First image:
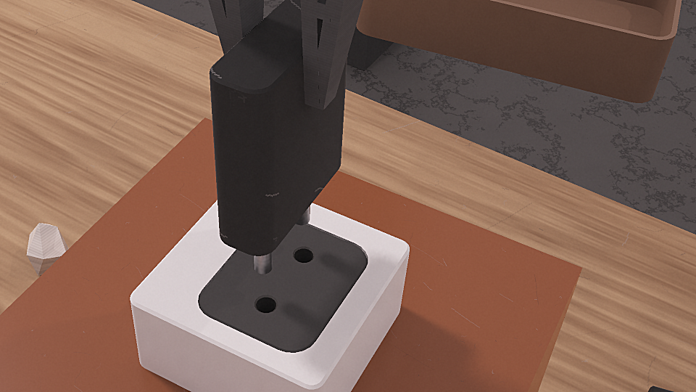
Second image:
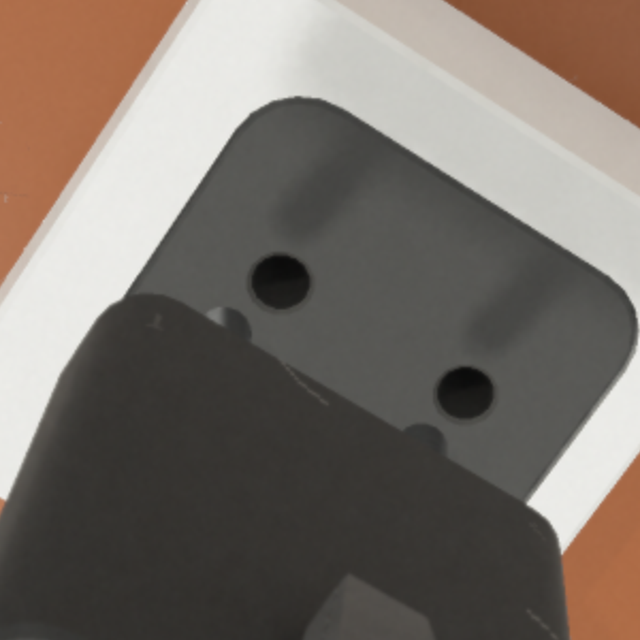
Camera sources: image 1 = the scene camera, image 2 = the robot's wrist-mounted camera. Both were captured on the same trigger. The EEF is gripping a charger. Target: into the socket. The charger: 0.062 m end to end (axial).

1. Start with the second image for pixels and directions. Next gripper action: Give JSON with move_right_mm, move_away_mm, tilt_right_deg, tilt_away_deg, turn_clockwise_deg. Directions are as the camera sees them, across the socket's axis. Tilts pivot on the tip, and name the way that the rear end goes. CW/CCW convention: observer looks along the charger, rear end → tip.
{"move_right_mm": 3.8, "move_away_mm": -0.9, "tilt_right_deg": 0, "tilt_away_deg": -1, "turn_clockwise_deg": 0}
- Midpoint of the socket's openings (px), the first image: [285, 278]
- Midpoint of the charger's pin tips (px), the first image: [282, 244]
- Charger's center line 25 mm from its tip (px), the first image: [283, 169]
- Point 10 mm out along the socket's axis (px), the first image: [286, 251]
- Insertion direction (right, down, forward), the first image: [-0.06, 0.72, 0.69]
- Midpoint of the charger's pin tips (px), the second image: [324, 387]
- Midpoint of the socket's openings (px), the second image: [374, 340]
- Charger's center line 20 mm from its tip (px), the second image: [308, 502]
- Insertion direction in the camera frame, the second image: [-0.07, -0.31, 0.95]
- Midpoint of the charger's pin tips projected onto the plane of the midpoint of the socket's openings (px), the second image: [329, 346]
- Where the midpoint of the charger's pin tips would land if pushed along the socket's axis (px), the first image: [282, 267]

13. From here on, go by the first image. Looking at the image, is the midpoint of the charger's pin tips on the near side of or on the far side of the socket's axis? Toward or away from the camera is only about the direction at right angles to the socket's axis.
Far side

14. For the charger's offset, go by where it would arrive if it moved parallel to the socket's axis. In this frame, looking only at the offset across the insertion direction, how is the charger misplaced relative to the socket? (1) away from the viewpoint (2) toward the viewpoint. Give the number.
1
